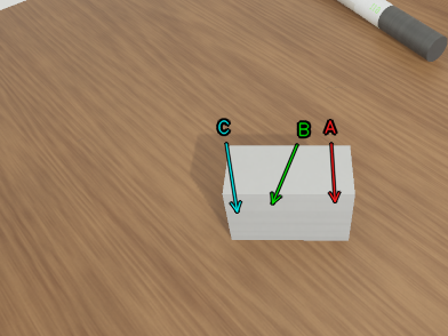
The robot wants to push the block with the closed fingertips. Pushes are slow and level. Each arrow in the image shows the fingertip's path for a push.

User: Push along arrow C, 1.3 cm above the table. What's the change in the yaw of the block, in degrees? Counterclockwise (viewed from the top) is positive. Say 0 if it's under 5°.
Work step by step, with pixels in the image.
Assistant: The push goes from (226, 143) to (237, 211).
In the image, it goes mostly down.
The center of mass is at (289, 193).
The push's line passes left of the center of mass.
Pushing down, left of the center of mass, turns it counterclockwise.
Answer: 42
